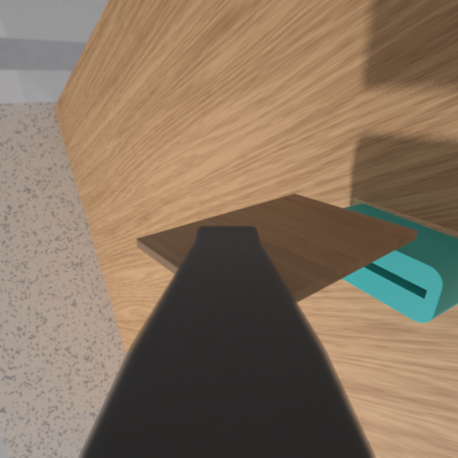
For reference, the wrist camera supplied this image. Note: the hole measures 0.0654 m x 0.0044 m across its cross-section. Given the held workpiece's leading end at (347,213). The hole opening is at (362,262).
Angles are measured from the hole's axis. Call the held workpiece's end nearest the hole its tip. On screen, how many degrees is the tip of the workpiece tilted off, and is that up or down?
4°, up

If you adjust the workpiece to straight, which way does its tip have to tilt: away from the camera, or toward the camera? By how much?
Toward the camera, 3 degrees

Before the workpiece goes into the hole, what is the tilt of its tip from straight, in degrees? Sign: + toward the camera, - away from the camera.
-3°

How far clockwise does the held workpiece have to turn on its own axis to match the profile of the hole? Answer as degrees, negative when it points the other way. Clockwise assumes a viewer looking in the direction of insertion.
3

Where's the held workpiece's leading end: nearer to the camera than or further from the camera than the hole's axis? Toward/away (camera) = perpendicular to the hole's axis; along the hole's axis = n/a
nearer

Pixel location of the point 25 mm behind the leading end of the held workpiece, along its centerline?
(312,226)

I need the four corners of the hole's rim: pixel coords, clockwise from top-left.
(314,233), (427,290), (424,299), (313,240)

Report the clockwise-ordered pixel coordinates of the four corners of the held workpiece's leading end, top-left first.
(294,193), (417,230), (416,239), (294,200)

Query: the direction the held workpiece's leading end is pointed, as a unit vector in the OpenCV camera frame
[0.78, -0.25, 0.58]

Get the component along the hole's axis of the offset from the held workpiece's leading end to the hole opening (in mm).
10

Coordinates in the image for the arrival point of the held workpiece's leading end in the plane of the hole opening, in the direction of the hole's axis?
(361,209)
